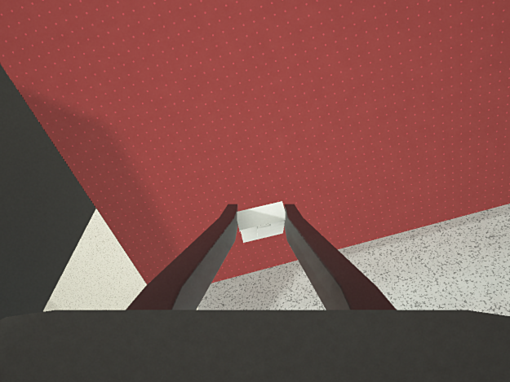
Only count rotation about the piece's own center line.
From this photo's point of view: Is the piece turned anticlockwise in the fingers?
yes
